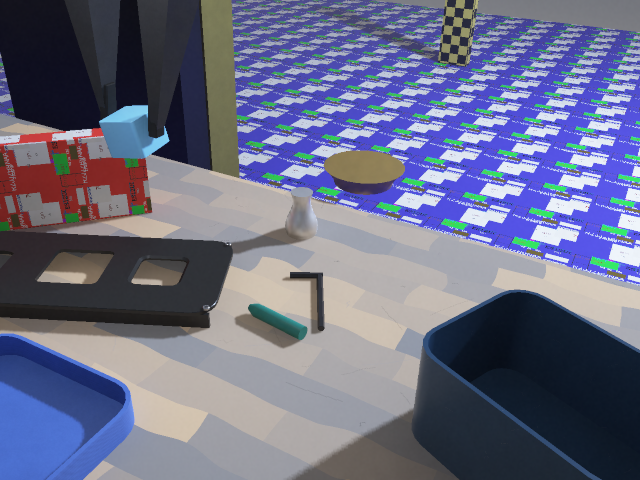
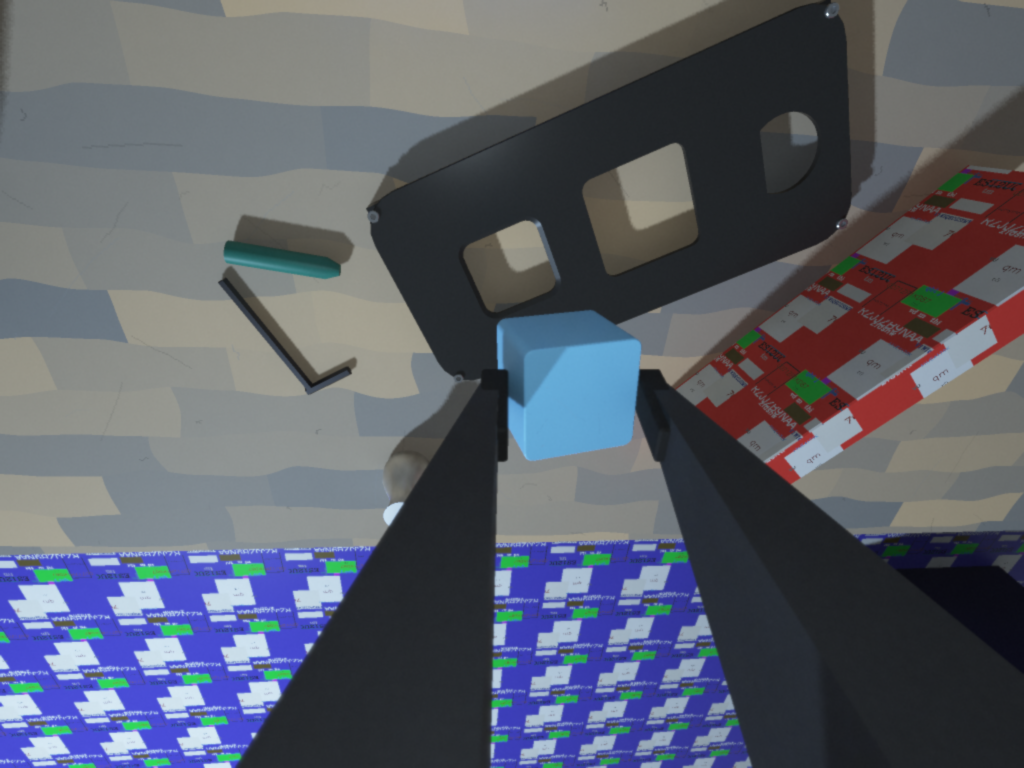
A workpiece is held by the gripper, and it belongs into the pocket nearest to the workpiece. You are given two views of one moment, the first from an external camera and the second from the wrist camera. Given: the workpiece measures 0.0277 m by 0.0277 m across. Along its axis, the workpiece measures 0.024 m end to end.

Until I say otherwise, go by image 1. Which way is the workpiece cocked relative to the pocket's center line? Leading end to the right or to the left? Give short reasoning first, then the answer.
Leading end at (140,149)
20 mm back along its center line: (130,119)
If it were straight, that would be at (137,119)
The difference has a component of 6.3 px to the left
At about 1.67 px/mm, that's 6.3 / 1.67 = 3.8 mm
Its rear end leans asin(3.8 / 20) = 11° that way, so its leading end points to the right
Answer: Right
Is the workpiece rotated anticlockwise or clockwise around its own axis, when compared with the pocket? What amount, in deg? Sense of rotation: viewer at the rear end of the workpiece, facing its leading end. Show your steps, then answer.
Across its leading end, its midline runs from (126,158) to (154,140)
Matched to the pocket, that would run from (134,158) to (147,140)
So it's rolled about 22° clockwise
Answer: 22° clockwise
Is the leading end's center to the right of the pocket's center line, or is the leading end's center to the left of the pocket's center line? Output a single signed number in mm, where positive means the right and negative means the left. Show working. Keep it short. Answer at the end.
Leading end at (140,149), pocket at (159,269)
Gap along the axis ≈ 92.5 mm
Pushed straight in, it lands at (156,270)
Its miss has a component of 2.7 px to the left
Scale that way ≈ 1.45 px/mm
Offset = 2.7 / 1.45 = 1.9 mm
Answer: -1.9
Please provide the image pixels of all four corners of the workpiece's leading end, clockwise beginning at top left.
(110,158), (137,140), (170,140), (144,159)
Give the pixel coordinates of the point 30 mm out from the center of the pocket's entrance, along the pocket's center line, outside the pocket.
(154,233)
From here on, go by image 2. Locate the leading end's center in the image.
(547,363)
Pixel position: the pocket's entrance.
(510,269)
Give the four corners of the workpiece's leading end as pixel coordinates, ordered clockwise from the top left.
(496,319), (597,309), (592,402), (499,416)
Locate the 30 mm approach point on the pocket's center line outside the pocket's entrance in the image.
(518,292)
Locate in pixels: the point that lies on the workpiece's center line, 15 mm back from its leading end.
(568,385)
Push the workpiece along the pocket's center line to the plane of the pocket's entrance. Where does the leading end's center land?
(513,266)
